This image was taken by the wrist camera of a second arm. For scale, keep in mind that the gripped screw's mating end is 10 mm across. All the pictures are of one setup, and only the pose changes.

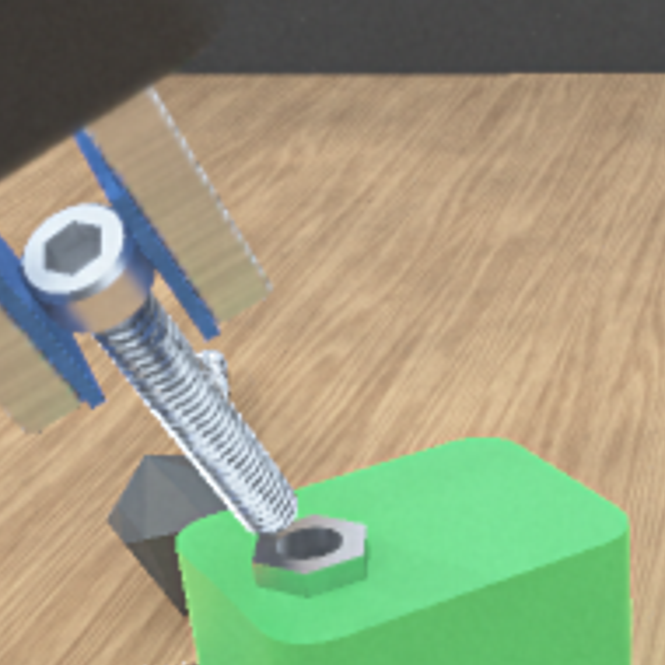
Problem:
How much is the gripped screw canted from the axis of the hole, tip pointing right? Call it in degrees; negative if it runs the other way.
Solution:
16
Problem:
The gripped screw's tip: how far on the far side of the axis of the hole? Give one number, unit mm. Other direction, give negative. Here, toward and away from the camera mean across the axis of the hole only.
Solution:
7.8
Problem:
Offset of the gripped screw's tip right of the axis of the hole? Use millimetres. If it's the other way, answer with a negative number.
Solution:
-5.4
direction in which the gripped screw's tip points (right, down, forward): [0.22, 0.42, 0.88]

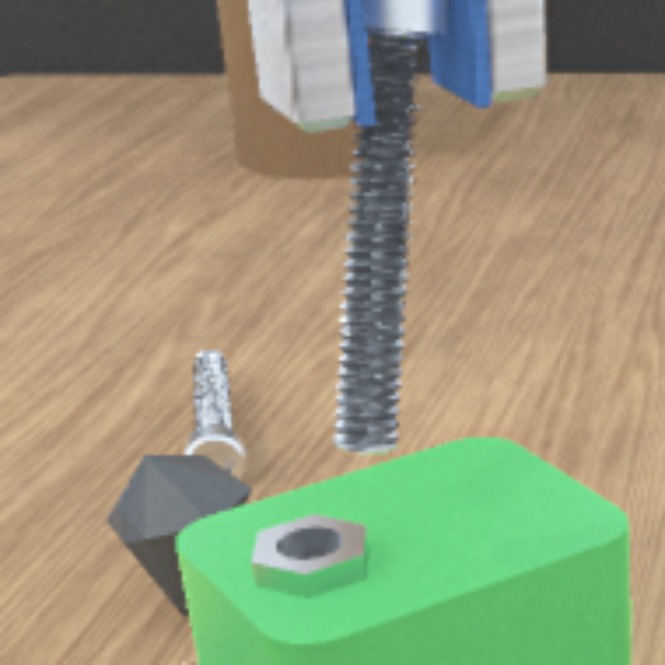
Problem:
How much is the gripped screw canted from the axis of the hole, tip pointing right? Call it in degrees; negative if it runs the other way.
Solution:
-10
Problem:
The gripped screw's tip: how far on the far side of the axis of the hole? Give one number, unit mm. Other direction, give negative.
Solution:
-2.2
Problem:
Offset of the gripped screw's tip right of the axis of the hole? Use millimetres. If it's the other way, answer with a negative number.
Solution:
10.3
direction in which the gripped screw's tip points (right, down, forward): [-0.10, 0.94, 0.33]

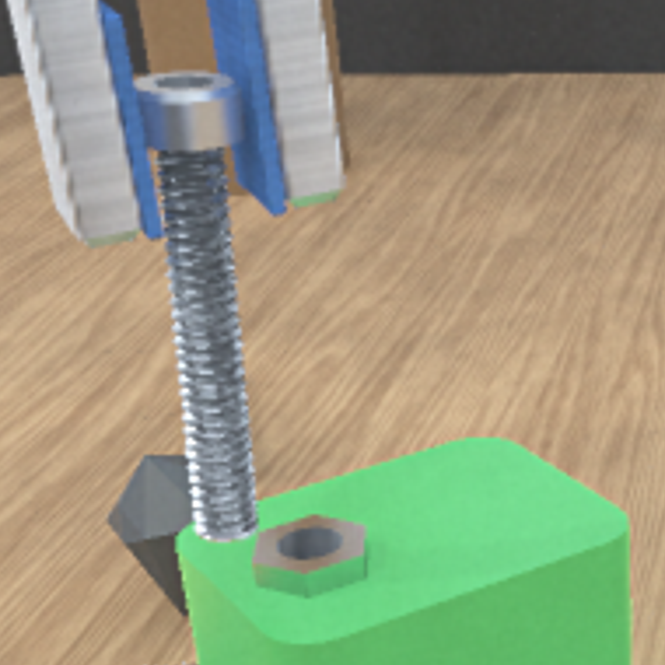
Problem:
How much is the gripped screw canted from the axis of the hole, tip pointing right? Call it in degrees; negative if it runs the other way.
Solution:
-3
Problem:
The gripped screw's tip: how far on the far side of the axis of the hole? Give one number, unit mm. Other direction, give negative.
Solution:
-0.7
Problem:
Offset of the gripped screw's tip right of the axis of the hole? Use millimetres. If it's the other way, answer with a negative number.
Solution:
-12.3
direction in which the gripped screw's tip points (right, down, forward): [-0.01, 0.86, 0.50]

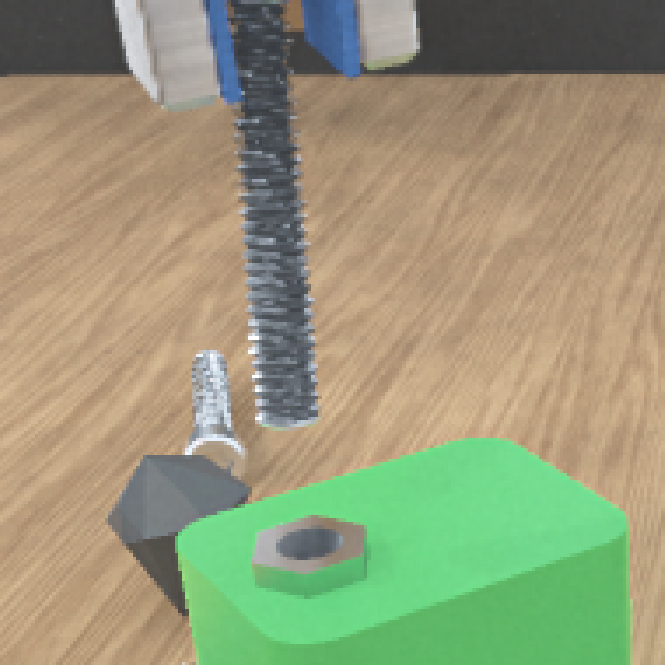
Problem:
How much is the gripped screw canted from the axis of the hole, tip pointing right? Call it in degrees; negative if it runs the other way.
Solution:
-3
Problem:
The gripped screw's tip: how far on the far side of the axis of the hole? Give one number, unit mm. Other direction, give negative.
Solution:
-1.3
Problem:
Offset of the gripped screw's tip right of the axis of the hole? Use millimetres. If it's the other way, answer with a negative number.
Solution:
-0.6
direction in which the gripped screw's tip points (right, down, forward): [0.02, 0.94, 0.35]

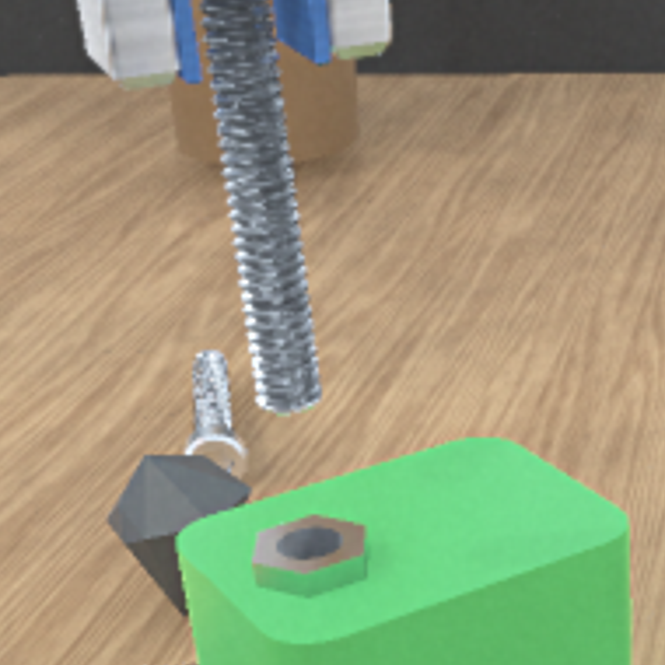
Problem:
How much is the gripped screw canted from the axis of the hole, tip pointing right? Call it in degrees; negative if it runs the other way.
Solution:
0
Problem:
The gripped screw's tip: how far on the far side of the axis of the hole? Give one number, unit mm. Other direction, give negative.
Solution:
0.0
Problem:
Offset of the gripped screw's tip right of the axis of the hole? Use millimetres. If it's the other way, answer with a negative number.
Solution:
0.0
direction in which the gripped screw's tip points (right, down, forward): [0.04, 0.85, 0.53]

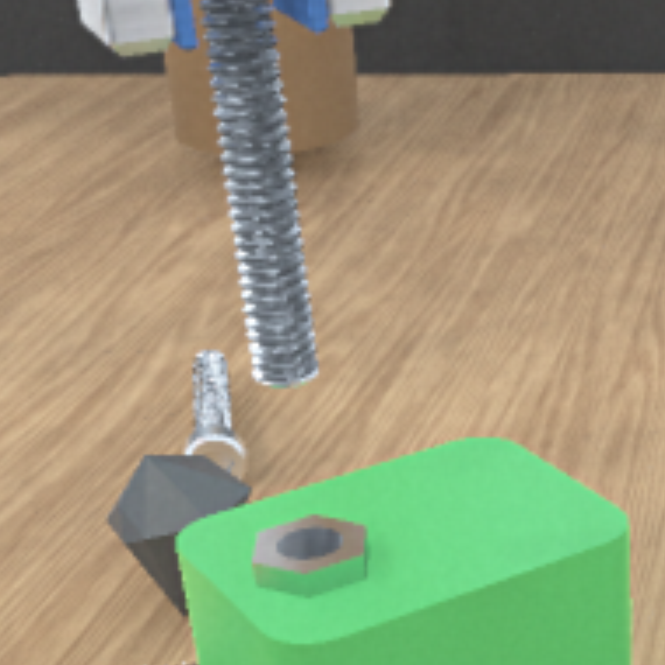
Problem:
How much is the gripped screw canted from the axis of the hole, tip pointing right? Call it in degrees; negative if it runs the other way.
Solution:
0
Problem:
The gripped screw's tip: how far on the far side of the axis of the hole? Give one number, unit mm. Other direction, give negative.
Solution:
-0.2
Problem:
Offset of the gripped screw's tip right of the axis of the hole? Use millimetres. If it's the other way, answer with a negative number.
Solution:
0.0
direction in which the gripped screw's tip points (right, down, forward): [0.04, 0.85, 0.53]

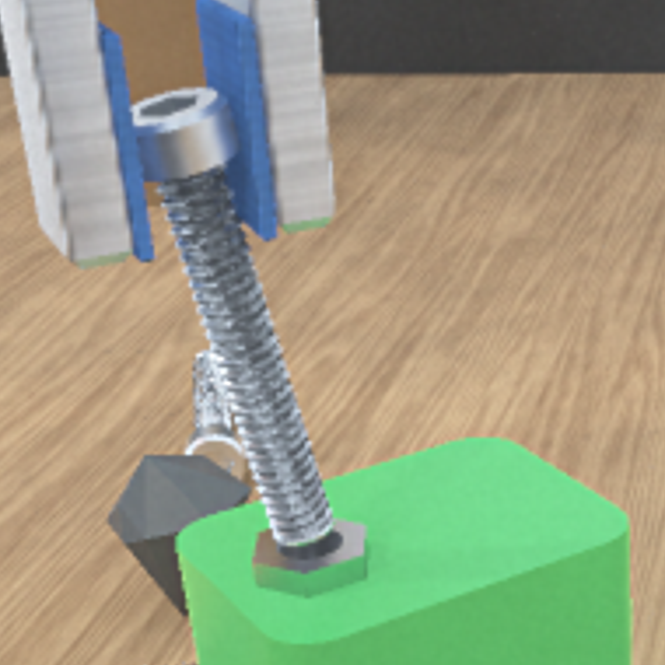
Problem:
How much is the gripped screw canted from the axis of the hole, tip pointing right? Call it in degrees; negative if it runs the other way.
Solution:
9
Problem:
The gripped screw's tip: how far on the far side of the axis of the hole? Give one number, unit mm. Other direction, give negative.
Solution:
-1.7
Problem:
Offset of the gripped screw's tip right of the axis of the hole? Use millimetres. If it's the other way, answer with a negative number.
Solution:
-0.6
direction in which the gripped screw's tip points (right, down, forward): [0.18, 0.80, 0.57]

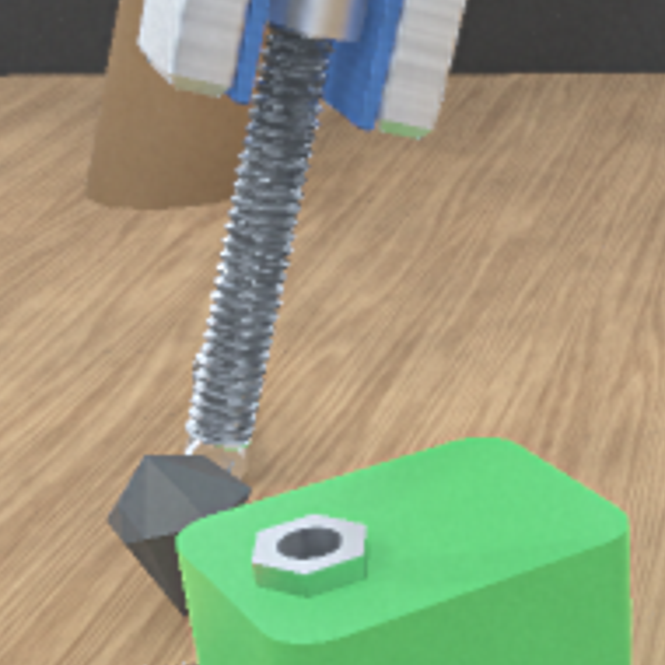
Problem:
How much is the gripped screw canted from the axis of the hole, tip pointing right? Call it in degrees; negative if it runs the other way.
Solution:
-19
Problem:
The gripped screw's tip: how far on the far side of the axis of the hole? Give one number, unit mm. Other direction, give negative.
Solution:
-3.2
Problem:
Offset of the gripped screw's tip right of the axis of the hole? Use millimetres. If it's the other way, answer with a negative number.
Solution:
-11.3
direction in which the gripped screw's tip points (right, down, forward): [-0.27, 0.87, 0.41]
